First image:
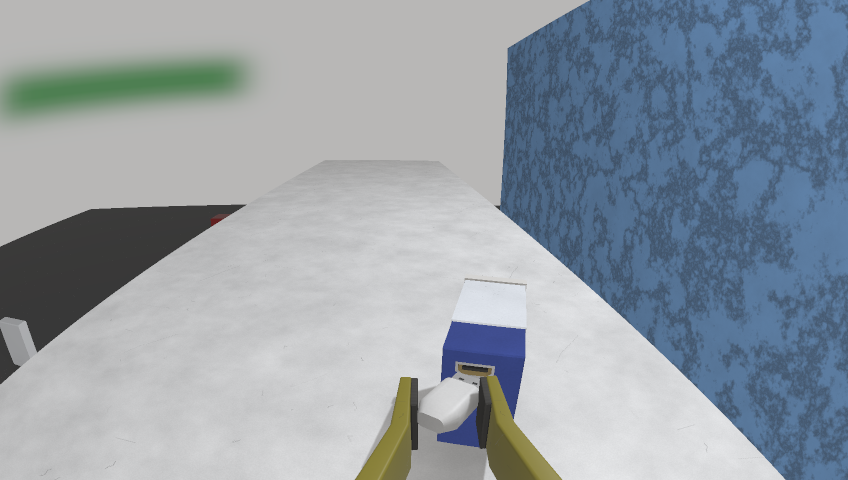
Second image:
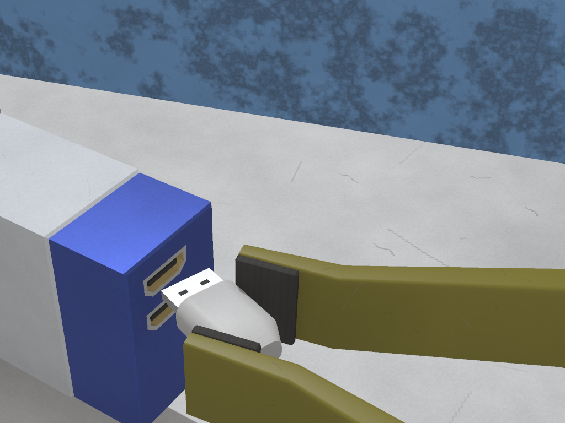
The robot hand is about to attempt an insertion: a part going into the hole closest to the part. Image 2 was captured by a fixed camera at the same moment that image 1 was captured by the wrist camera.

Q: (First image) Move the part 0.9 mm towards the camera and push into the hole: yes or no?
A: No. Swing the part's tail end 21 degrees right, pivoting on its tip. Then make that move, and slide it straight in.
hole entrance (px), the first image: (474, 370)
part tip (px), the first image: (472, 380)
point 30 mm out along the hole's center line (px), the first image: (464, 416)
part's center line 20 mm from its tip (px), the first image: (448, 405)
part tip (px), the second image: (185, 285)
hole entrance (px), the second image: (165, 273)
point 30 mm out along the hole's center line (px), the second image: (265, 319)
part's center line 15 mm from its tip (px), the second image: (219, 317)
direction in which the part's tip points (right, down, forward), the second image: [-0.60, -0.46, 0.66]
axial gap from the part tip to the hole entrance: 6.2 mm
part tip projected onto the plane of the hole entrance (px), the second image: (165, 276)
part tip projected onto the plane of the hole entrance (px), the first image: (474, 372)

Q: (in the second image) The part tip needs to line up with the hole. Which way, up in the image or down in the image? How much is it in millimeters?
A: 0.6 mm up
